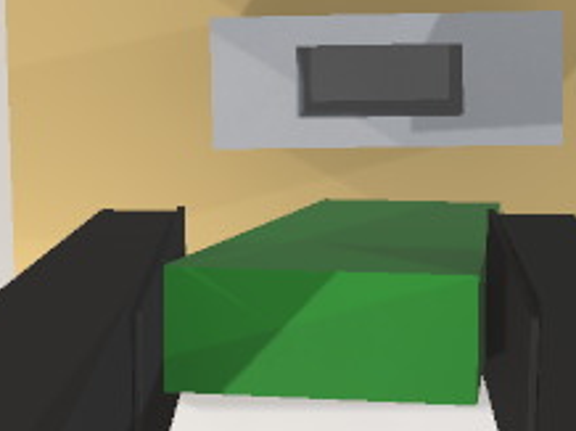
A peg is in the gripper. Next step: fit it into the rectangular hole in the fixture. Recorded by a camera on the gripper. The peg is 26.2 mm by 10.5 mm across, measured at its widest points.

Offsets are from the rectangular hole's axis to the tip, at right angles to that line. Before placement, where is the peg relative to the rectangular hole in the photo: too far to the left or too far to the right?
It's too far to the right.

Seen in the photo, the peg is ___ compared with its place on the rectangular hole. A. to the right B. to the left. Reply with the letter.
A

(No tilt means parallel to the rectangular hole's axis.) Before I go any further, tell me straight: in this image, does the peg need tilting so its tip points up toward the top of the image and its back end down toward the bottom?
Yes

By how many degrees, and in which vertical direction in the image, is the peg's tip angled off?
4° down

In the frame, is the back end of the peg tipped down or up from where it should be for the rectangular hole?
up

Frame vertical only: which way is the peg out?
Toward the bottom

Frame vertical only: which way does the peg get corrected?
Toward the top

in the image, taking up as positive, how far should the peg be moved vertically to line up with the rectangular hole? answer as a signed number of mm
+22.0 mm

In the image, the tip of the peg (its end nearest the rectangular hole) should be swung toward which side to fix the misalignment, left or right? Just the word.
left

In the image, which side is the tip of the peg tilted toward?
Right

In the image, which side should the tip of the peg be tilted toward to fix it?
Left
